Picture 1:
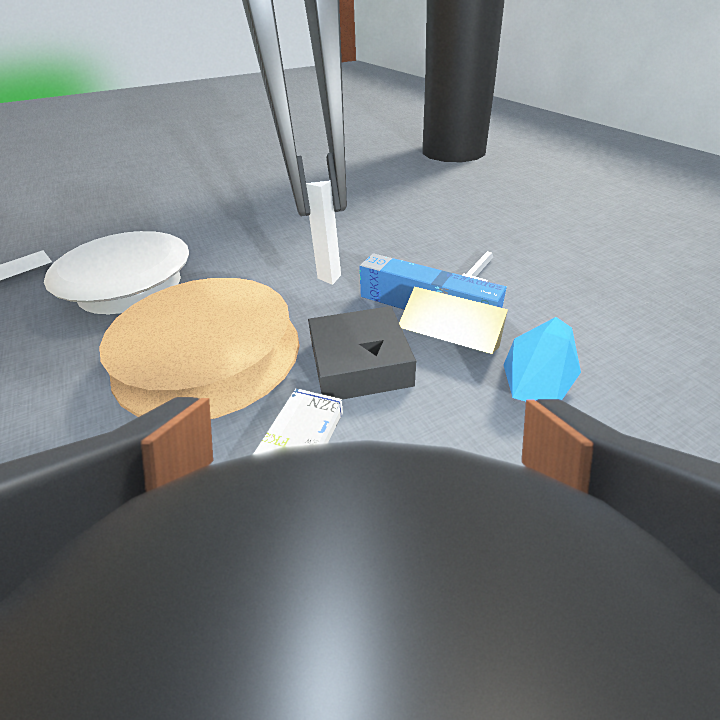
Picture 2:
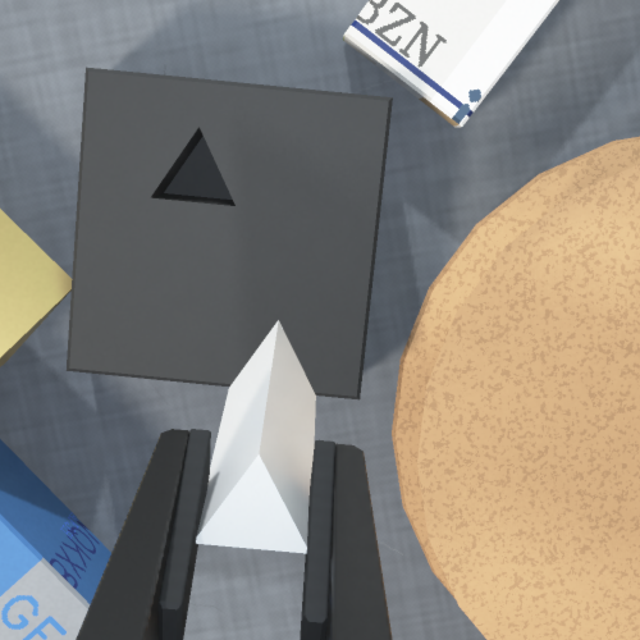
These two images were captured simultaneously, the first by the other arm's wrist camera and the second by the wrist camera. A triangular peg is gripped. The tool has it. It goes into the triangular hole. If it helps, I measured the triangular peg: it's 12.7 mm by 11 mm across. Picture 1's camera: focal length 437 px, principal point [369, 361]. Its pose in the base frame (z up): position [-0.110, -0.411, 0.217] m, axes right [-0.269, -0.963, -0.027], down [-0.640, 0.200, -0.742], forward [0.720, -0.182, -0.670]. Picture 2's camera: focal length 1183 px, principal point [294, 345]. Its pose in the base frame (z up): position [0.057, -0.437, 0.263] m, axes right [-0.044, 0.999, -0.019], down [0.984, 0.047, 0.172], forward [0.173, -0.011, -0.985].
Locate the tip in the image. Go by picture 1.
[330, 279]

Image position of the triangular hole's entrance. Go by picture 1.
[373, 346]

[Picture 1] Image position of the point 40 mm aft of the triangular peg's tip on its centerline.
[321, 200]

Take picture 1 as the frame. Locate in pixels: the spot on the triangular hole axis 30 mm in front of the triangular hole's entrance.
[371, 299]

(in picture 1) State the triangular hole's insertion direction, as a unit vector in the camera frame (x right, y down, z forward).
[0.03, 0.74, 0.67]

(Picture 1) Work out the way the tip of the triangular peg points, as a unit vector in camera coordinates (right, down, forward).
[0.06, 0.83, 0.56]

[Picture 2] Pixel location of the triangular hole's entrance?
[195, 177]

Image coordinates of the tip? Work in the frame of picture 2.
[274, 368]

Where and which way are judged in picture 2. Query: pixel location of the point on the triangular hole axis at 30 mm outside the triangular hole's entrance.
[173, 183]

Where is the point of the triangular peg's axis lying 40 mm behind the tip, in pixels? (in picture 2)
[258, 486]

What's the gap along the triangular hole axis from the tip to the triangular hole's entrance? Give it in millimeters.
29.6 mm

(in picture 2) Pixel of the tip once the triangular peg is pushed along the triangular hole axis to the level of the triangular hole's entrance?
[280, 334]

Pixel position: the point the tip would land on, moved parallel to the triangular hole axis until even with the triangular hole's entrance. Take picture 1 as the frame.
[335, 324]

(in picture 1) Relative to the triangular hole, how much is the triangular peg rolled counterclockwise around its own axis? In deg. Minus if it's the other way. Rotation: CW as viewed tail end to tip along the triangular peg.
1

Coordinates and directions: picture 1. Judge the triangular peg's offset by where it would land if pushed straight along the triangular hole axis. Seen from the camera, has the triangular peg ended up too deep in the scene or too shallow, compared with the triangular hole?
Too deep

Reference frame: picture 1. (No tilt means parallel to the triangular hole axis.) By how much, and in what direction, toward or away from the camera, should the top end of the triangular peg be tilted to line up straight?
8° toward the camera

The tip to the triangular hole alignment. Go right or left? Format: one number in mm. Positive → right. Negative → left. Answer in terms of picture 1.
20.1

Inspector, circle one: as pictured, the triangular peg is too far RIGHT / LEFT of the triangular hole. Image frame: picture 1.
Left

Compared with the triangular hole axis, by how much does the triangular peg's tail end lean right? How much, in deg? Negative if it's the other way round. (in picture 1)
-1
